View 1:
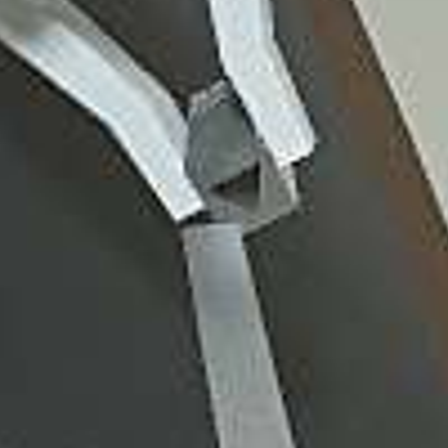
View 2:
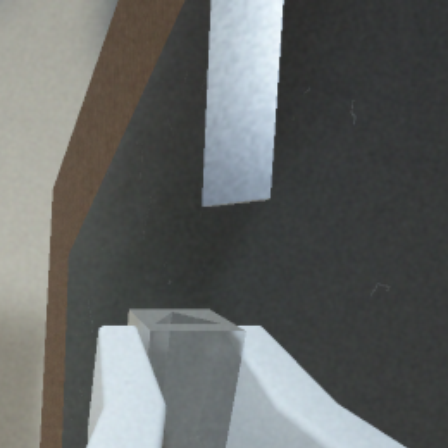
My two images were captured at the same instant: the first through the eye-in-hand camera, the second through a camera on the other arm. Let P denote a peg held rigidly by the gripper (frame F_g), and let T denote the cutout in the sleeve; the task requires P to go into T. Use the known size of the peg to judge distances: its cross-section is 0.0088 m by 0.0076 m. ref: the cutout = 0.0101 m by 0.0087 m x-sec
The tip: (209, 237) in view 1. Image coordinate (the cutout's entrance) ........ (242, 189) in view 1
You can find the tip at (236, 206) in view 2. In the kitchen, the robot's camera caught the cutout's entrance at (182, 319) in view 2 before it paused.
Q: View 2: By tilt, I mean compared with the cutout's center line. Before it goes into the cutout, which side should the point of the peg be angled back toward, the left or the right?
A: It should be angled back toward the left.
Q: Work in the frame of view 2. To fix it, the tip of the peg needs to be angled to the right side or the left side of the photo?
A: It needs to be angled to the left side.
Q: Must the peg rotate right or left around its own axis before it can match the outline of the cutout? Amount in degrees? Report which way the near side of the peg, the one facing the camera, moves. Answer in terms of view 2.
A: 27.9 degrees right
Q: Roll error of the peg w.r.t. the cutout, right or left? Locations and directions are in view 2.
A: left
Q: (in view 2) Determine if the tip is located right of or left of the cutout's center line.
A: right
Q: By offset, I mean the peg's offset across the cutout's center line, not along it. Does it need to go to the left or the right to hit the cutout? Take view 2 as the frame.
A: left
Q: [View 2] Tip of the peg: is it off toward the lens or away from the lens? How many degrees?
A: Toward the lens, 11.9°
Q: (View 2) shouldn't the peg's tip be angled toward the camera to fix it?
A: no
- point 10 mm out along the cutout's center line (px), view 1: (243, 212)
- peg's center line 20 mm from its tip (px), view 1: (226, 317)
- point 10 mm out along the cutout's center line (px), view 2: (190, 253)
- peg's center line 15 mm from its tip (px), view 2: (243, 92)
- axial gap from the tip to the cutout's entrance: 16.6 mm
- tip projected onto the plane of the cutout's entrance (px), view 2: (219, 321)
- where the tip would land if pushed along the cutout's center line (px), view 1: (210, 198)
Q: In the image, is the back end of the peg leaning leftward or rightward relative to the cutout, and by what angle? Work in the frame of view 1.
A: Rightward, 6.9°
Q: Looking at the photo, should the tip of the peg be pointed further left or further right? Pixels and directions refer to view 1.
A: It should be pointed further right.
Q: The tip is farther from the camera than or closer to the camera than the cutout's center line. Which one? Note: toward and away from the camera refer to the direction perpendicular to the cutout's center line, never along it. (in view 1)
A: farther
